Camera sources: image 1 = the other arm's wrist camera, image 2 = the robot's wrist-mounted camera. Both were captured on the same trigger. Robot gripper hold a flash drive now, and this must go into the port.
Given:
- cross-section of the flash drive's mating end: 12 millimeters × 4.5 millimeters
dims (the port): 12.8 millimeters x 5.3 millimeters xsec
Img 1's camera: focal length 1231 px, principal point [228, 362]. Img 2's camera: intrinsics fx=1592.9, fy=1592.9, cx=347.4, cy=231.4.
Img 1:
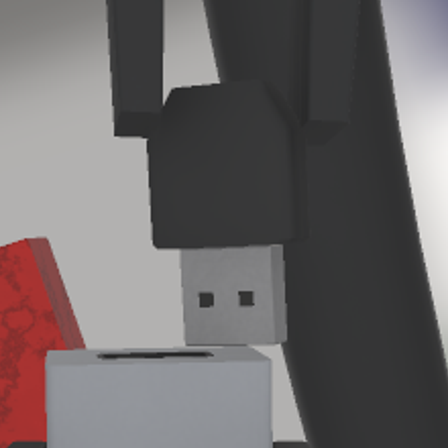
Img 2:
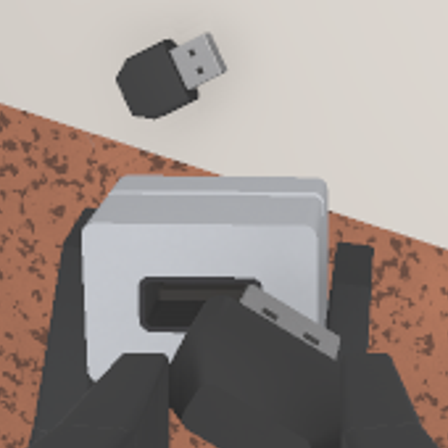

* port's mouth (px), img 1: [154, 355]
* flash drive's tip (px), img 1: [236, 344]
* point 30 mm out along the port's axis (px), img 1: [151, 108]
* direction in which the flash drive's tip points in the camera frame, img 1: [0.05, 0.99, 0.11]
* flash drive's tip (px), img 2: [286, 325]
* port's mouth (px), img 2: [200, 305]
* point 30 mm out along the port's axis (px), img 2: [160, 404]
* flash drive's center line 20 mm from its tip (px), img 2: [262, 390]
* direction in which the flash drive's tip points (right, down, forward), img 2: [0.08, -0.27, 0.96]
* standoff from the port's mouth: 1.4 mm
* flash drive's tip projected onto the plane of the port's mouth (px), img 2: [287, 321]
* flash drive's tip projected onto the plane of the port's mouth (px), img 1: [236, 355]
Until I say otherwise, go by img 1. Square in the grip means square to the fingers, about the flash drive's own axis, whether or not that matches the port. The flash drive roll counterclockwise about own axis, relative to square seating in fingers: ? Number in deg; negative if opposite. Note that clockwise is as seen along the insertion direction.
-31.3
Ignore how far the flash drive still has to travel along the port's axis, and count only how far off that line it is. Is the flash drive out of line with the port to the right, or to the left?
right
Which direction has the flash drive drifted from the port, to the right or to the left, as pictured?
It has drifted to the right.
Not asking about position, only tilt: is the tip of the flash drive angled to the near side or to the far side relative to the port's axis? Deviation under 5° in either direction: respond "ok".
ok
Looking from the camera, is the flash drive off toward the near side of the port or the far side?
Near side
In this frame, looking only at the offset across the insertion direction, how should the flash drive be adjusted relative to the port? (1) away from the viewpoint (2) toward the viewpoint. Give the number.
1
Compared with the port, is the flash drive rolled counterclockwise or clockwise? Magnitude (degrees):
clockwise, 31.3°
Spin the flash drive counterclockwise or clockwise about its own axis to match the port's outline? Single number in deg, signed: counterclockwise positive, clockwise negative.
+31.3
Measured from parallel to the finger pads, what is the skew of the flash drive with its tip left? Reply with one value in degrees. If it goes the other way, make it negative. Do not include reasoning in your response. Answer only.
-5.0
